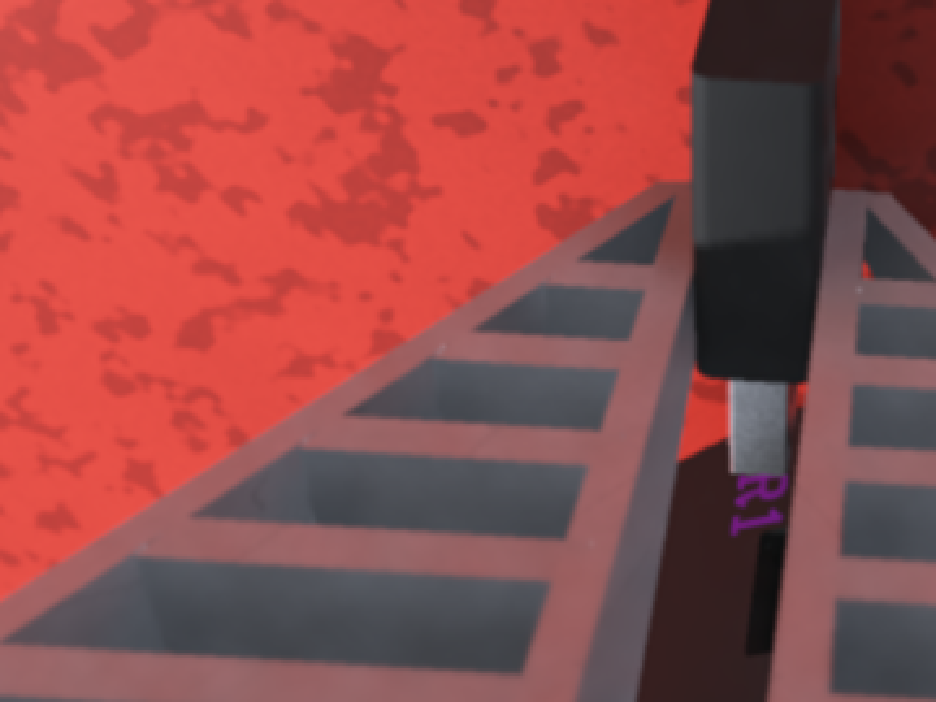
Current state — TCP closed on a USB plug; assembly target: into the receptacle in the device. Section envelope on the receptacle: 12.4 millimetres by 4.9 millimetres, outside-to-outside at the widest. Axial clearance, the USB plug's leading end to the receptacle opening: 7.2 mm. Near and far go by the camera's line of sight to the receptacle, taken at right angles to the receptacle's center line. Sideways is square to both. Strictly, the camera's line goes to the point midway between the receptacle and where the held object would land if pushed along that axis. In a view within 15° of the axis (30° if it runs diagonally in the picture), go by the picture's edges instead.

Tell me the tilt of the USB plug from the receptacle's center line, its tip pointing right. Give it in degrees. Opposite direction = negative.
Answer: -19
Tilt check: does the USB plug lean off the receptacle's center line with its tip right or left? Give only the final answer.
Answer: Left
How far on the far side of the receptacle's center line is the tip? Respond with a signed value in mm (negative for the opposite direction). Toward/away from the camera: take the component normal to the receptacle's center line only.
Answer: 9.8
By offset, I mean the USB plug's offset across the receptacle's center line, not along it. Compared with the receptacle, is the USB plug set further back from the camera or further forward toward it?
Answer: Further back
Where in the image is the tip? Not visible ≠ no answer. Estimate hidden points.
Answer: [766, 423]
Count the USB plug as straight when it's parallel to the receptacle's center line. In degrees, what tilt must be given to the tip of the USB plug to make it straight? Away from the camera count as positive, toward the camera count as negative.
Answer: -8°
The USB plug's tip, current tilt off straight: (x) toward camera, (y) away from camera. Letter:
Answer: y
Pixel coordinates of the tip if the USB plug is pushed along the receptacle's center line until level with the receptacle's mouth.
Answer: [795, 483]
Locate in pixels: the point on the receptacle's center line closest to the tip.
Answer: [749, 524]
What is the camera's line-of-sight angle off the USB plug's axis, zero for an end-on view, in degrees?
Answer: 46 degrees
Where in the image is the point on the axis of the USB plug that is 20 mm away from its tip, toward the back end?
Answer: [767, 223]
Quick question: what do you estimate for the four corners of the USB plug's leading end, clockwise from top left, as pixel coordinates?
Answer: [746, 371], [799, 375], [787, 478], [729, 475]
